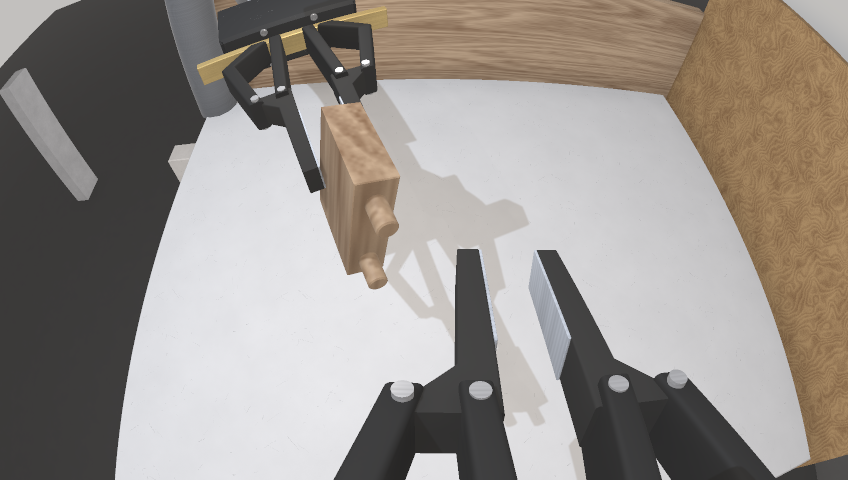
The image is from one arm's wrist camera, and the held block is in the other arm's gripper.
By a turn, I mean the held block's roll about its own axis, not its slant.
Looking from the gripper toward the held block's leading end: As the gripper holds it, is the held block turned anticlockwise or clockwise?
Anticlockwise
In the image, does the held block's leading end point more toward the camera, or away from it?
Toward
